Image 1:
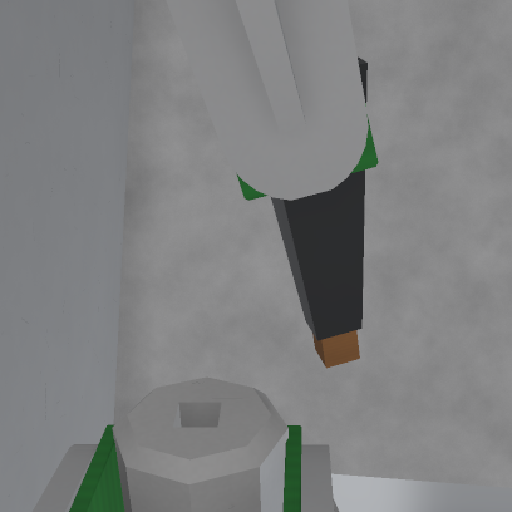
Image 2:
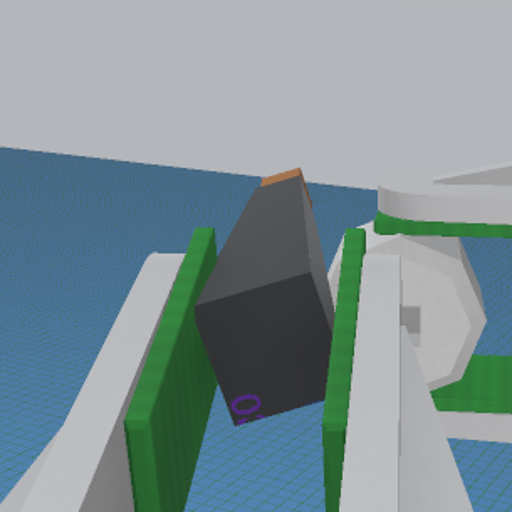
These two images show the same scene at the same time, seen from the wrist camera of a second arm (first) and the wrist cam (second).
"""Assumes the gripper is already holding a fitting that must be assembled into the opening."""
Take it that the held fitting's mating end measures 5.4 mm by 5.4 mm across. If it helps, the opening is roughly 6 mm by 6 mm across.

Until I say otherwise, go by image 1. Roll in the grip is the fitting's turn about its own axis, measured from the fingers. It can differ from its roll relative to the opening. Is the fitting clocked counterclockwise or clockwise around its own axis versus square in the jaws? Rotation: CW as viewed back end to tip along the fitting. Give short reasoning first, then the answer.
Across its tip, its midline runs from (320, 359) to (354, 350)
Square in the fingers, that would run from (319, 356) to (355, 352)
So it's rolled about 16° counterclockwise
Answer: Counterclockwise
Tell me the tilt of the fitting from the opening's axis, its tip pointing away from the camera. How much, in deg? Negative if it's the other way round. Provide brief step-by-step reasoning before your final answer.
Tip at (337, 354)
20 mm back along its center line: (321, 236)
If it were straight, that would be at (340, 231)
The difference has a component of 3.8 px towards the camera
At about 2.72 px/mm, that's 3.8 / 2.72 = 1.4 mm
Its back end leans asin(1.4 / 20) = 4° that way, so its tip points away from the camera
Answer: 4
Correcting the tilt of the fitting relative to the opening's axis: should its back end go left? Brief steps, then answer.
Tip at (337, 354)
20 mm back along its center line: (321, 236)
If it were straight, that would be at (340, 231)
The difference has a component of 19.4 px left
At about 7.18 px/mm, that's 19.4 / 7.18 = 2.7 mm
Its back end leans asin(2.7 / 20) = 8° that way, so its tip points right
Answer: No
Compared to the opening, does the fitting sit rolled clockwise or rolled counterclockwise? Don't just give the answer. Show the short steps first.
Across its tip, its midline runs from (320, 359) to (354, 350)
Matched to the opening, that would run from (319, 356) to (355, 352)
So it's rolled about 16° counterclockwise
Answer: Counterclockwise
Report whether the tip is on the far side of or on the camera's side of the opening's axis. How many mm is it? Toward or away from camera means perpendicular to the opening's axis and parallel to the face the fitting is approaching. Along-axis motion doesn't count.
Far side, 14.2 mm
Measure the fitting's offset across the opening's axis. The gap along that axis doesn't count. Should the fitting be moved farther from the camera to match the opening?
No
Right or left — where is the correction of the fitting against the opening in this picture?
Left
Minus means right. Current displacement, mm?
-20.3 mm
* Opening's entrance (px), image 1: (197, 414)
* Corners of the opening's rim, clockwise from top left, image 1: (178, 402), (221, 402), (217, 427), (172, 427)
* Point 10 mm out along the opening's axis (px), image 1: (192, 350)
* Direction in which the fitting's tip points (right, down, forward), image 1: [0.15, 0.83, 0.54]
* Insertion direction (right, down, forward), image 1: [0.01, 0.87, 0.48]
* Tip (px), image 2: (287, 190)
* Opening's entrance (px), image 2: (399, 326)
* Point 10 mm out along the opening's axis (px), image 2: (398, 354)
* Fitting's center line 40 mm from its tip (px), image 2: (273, 332)
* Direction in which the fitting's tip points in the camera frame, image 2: [-0.04, -0.25, 0.97]
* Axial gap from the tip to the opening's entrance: 0.6 mm
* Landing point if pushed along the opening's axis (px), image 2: (287, 189)
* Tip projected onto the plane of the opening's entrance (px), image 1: (337, 358)
